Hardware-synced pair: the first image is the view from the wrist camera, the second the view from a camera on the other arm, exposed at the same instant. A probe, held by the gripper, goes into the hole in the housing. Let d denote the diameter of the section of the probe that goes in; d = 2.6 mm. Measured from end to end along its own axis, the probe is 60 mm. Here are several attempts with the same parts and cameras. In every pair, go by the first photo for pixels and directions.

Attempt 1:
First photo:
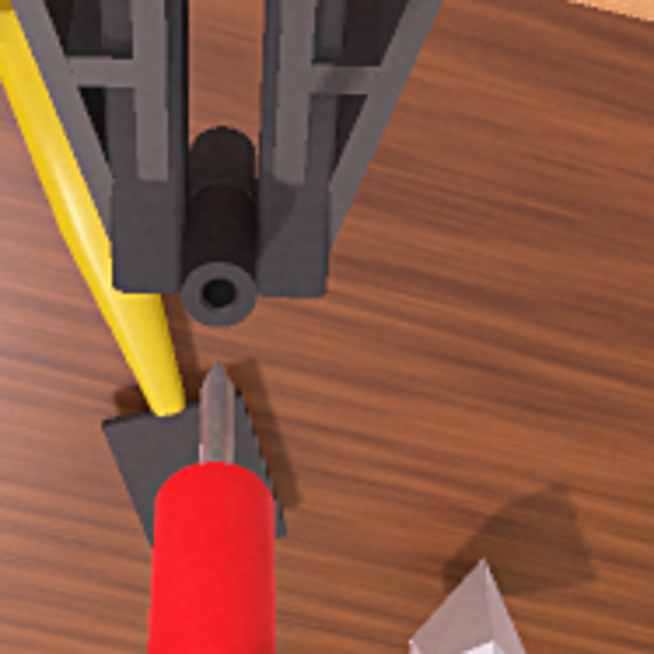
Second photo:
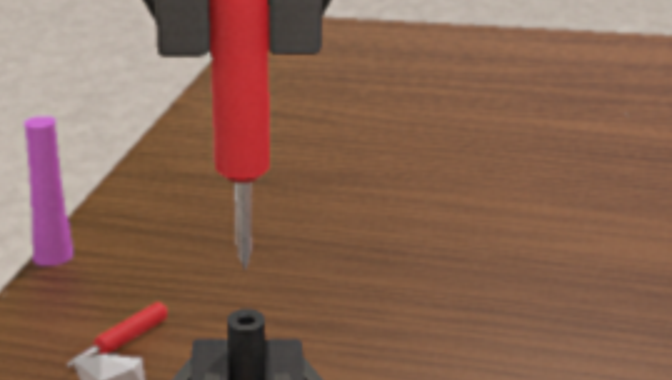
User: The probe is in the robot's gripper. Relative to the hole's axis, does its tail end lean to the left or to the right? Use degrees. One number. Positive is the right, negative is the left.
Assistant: 0
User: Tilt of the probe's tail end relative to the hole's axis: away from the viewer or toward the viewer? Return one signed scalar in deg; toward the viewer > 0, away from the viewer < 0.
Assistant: 0
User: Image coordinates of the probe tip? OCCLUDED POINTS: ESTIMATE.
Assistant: (217, 361)
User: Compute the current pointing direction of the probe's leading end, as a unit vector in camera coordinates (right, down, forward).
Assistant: [0.01, -0.72, 0.70]

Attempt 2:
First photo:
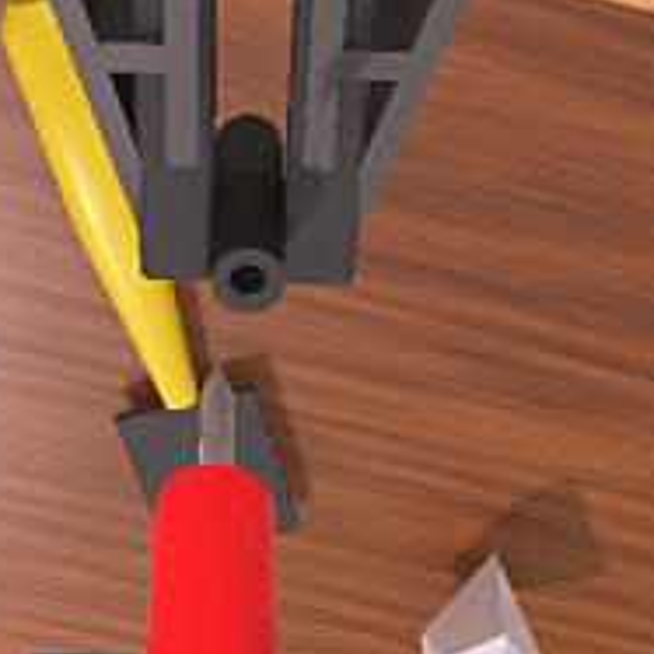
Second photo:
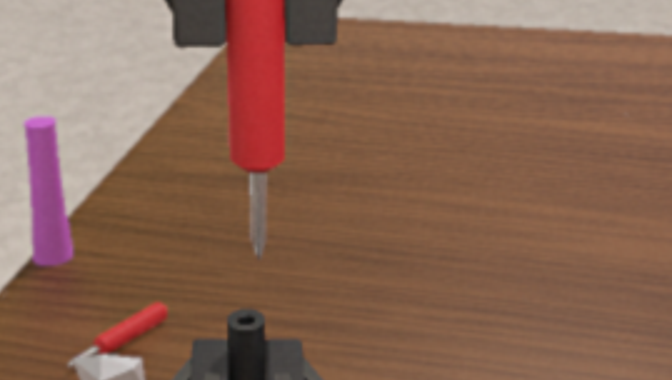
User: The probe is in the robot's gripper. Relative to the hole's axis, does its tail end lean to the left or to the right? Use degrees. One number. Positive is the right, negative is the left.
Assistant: 0
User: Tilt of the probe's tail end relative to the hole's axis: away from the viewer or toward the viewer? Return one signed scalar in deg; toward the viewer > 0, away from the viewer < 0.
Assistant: 1
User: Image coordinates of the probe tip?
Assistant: (217, 367)
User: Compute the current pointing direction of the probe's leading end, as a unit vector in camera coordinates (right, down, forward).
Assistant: [0.01, -0.71, 0.71]
